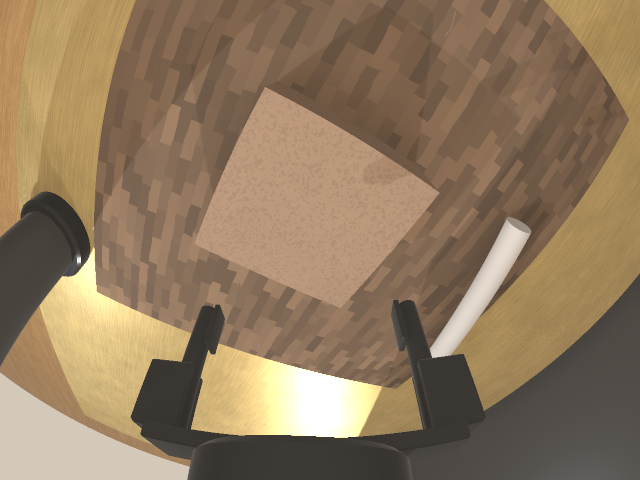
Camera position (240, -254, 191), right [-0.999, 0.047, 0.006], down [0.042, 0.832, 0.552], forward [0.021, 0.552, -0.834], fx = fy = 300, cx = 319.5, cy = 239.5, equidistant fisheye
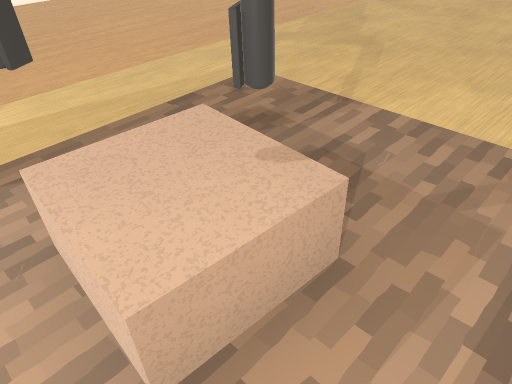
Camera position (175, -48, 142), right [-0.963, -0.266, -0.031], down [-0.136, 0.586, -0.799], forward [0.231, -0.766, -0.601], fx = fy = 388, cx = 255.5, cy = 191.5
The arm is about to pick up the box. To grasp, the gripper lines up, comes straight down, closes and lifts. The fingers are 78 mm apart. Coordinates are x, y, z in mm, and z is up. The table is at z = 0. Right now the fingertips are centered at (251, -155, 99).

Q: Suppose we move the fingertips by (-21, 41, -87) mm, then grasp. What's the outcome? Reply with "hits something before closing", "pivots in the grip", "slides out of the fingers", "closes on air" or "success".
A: slides out of the fingers

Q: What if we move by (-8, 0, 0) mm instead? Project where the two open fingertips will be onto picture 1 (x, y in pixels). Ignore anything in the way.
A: (239, 311) and (409, 305)

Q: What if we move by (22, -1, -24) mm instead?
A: (196, 277) and (341, 274)

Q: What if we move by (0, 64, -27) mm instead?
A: (256, 347) and (373, 344)

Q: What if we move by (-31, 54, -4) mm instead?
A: (300, 367) and (429, 358)
